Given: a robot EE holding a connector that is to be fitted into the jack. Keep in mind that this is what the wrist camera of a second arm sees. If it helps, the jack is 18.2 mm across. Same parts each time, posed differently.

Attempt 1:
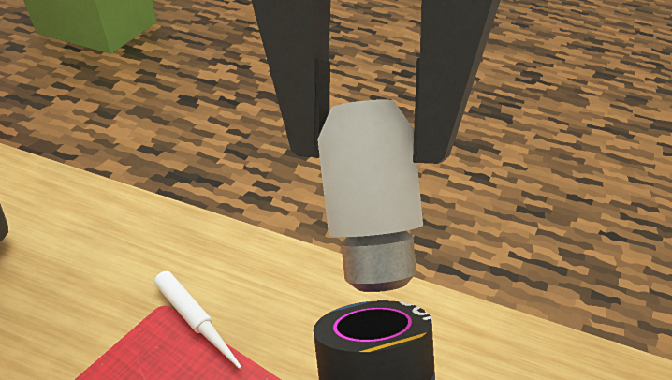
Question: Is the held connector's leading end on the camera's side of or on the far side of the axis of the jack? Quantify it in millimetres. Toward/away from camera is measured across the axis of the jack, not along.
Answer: camera's side, 2 mm

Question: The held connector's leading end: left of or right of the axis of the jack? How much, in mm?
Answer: right, 3 mm
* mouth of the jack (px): (372, 323)
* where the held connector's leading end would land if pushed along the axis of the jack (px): (385, 326)
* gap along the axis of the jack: 11 mm

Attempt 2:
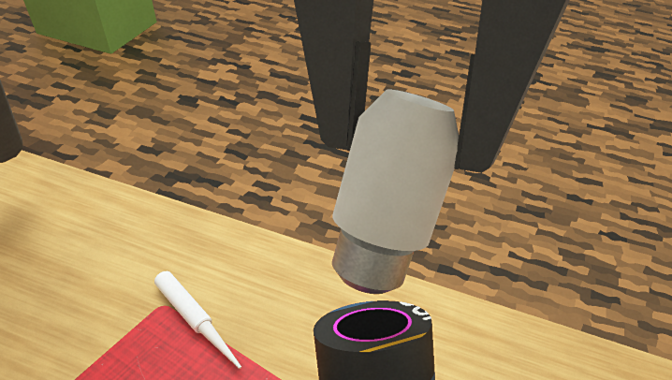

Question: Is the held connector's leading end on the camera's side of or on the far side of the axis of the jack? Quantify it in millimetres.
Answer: camera's side, 6 mm

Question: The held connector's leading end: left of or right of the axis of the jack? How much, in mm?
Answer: left, 1 mm
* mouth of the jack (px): (372, 323)
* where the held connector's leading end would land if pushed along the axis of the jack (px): (369, 334)
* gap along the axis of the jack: 14 mm
